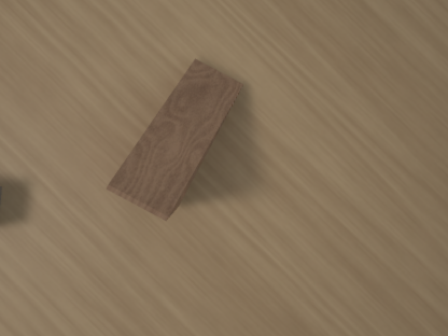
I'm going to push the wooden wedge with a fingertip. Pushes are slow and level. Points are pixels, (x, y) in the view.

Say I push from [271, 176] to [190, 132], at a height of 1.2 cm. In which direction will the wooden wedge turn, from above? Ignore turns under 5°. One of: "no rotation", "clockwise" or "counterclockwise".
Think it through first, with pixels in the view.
In the view, it goes mostly left.
The center of mass is at [174, 150].
The push's line passes above the center of mass.
Pushing left, above the center of mass, turns it counterclockwise.
Answer: counterclockwise
